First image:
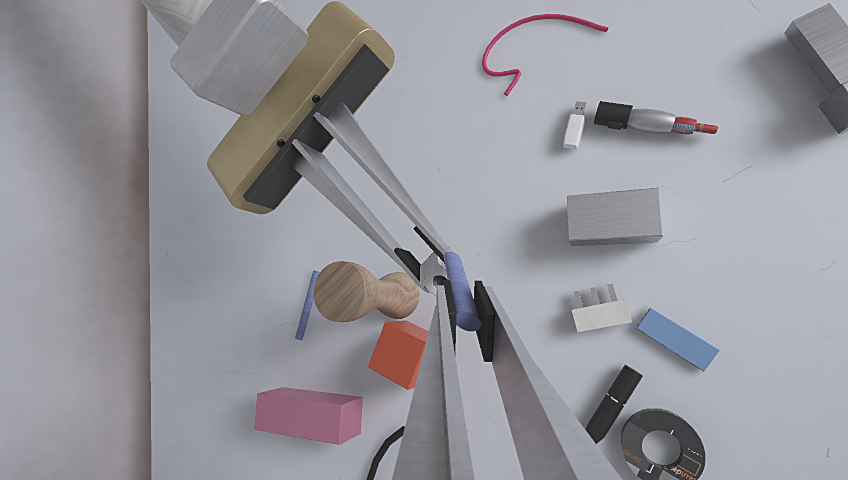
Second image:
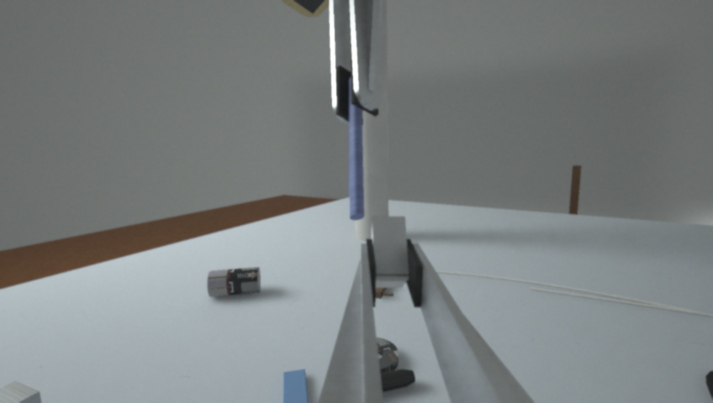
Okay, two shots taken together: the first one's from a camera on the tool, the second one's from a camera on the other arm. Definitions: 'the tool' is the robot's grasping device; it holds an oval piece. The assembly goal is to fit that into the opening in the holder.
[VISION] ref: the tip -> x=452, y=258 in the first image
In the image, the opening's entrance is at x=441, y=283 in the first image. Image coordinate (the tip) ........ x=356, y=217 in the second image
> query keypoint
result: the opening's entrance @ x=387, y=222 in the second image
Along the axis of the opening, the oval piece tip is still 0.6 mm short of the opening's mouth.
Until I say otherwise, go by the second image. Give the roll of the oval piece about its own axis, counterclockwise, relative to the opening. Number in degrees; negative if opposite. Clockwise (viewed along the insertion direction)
16.9

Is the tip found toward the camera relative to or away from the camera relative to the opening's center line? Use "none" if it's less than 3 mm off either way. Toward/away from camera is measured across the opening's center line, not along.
Toward

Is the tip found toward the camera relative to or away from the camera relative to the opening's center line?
Toward

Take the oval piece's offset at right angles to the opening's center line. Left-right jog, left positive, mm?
-12.1 mm

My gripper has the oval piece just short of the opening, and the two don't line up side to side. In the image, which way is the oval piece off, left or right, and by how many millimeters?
Left, 12.1 mm

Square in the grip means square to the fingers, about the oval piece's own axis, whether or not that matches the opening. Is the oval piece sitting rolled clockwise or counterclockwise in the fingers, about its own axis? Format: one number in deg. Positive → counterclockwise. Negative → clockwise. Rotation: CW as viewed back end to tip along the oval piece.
-24.4

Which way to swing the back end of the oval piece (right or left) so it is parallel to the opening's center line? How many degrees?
Right, 0.7 degrees

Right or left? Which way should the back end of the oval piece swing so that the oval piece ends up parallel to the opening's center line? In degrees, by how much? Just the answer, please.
Right, 0.7 degrees

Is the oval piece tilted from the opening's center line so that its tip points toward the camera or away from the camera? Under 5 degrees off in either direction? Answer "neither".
neither

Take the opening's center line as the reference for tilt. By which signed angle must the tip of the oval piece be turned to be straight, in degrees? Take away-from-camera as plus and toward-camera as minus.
-1.9°

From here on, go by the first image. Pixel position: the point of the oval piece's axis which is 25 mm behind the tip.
x=456, y=275

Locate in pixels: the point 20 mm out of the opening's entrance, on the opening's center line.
x=444, y=301

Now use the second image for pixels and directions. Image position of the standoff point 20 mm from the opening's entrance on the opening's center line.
x=385, y=178

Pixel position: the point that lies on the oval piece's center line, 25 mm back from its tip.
x=356, y=160

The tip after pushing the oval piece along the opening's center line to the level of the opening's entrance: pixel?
x=356, y=218

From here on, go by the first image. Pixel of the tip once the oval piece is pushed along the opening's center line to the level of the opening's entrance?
x=452, y=258
